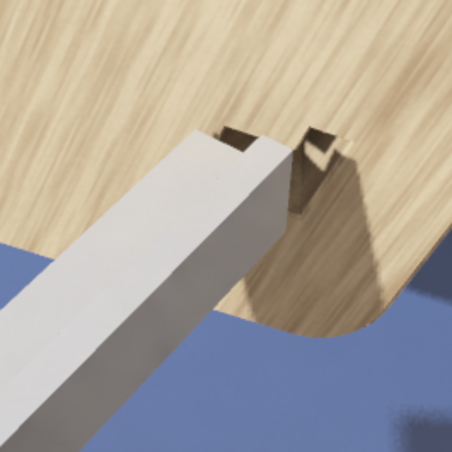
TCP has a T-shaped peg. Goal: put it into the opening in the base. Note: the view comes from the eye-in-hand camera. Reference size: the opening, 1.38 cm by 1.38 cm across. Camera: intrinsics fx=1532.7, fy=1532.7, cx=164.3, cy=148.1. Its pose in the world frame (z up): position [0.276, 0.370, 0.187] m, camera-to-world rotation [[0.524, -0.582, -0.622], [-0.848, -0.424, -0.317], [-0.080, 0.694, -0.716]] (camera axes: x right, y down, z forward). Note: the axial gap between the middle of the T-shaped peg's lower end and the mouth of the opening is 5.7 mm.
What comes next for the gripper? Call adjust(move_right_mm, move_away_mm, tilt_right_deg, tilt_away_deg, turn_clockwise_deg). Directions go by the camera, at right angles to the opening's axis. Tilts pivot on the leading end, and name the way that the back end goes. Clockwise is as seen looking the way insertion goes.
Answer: adjust(3.4, 4.7, 32, 2, 21)
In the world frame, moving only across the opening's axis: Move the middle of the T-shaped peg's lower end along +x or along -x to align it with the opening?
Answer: -x
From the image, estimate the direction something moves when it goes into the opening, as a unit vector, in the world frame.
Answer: [0.00, 0.00, -1.00]
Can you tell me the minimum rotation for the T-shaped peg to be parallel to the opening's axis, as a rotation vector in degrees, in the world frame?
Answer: [28, 16, 0]
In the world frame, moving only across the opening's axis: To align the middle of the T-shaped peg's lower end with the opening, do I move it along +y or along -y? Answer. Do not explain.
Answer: -y
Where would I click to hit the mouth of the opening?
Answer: (271, 163)
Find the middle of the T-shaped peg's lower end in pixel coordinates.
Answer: (241, 167)
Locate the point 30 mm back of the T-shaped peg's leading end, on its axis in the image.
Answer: (73, 333)
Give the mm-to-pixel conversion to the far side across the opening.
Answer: 6.1
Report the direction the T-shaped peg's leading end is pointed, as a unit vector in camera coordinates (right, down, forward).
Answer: [0.59, -0.55, 0.59]
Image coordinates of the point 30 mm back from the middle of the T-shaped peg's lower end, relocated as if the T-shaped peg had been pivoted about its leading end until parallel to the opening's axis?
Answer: (227, 382)
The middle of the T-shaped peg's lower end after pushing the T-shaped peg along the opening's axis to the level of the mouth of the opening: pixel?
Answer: (243, 133)
